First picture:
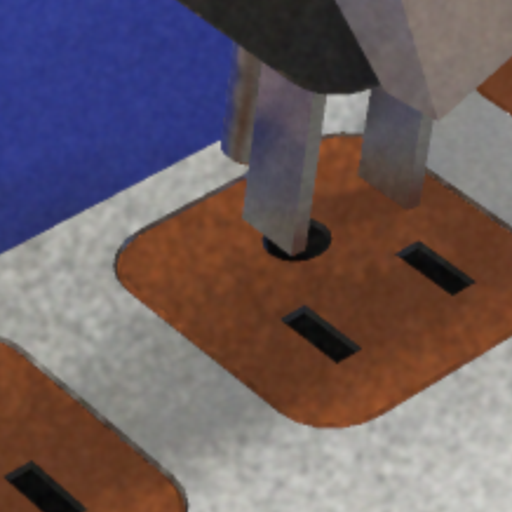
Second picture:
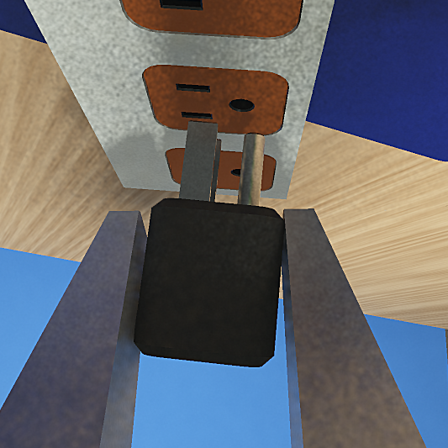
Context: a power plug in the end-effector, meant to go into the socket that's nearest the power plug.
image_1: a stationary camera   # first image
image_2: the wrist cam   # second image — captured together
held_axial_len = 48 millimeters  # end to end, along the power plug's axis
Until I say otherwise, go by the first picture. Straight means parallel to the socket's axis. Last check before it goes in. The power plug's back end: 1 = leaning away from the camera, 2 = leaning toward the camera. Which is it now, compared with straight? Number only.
1
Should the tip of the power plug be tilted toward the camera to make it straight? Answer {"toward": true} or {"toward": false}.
{"toward": false}
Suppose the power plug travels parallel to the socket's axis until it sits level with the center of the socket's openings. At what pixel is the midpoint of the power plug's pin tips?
(296, 261)
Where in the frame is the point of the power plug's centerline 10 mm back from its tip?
(305, 85)
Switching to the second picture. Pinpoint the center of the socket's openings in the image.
(216, 103)
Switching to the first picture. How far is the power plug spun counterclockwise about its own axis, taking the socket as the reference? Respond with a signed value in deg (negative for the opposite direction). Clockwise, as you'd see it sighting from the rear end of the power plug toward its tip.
+1
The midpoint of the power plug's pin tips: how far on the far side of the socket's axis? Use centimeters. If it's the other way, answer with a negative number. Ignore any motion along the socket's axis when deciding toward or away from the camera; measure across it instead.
+0.16
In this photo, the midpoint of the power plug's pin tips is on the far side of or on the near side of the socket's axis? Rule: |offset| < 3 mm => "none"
none
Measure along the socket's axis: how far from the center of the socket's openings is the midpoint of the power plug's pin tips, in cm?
0.83 cm
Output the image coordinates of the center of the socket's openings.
(340, 271)
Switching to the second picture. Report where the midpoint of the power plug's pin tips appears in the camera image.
(228, 132)
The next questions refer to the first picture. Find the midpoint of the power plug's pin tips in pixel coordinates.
(291, 186)
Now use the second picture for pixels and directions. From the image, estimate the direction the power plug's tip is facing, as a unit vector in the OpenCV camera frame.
[0.10, -0.97, 0.24]
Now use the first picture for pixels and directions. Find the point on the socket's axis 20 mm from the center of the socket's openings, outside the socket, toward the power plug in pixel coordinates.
(332, 85)
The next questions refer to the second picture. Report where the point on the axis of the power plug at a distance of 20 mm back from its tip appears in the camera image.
(219, 220)
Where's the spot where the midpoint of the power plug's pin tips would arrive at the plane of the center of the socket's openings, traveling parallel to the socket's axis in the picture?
(231, 100)
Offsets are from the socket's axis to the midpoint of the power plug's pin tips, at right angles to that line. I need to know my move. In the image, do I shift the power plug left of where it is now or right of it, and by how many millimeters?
Left of it, 3.4 mm
